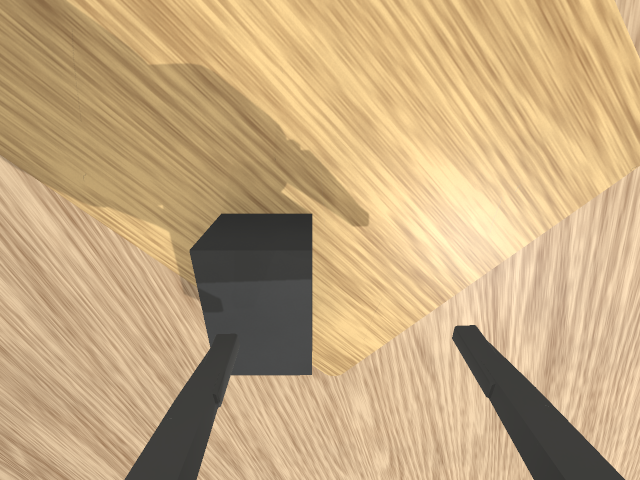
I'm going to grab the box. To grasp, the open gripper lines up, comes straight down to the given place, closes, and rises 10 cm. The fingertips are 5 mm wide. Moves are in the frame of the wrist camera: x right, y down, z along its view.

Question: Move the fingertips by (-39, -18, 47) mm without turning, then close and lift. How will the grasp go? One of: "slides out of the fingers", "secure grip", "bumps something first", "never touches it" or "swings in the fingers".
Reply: secure grip

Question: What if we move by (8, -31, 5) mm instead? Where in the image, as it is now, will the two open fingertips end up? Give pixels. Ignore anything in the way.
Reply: (259, 269) and (464, 261)

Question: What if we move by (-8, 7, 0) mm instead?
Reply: (220, 354) and (433, 346)

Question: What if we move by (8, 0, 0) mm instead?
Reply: (257, 339) and (471, 332)

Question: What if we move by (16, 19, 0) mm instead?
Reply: (273, 383) and (487, 375)
